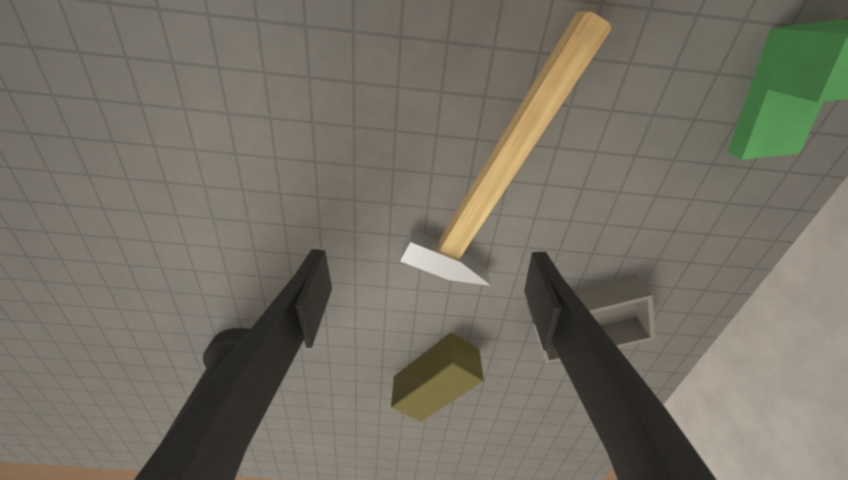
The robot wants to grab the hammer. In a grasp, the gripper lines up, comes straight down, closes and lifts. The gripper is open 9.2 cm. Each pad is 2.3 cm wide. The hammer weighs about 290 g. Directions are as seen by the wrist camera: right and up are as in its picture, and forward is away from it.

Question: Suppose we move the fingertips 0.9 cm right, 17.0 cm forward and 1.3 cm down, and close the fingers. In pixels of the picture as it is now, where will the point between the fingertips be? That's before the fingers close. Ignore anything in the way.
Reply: (435, 269)

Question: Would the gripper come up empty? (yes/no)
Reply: yes

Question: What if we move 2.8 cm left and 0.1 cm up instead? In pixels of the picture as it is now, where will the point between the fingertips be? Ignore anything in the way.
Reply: (367, 268)

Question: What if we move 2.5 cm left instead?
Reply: (374, 270)
